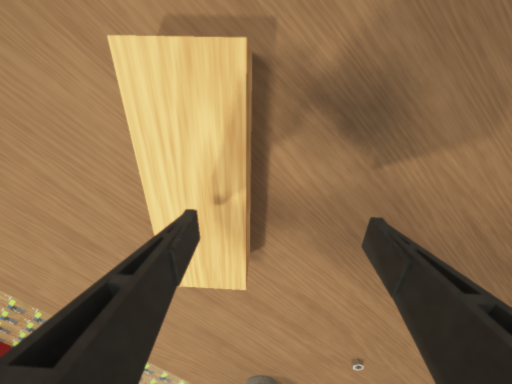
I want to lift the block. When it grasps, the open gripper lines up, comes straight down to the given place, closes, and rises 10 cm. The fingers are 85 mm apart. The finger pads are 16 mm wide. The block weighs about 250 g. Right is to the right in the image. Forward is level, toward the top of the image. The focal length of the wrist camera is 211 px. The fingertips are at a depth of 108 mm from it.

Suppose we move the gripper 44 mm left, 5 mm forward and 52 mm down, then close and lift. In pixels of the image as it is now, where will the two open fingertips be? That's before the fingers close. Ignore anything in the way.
(160, 176) and (275, 180)

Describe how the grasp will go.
It's held firmly, and lifts cleanly.
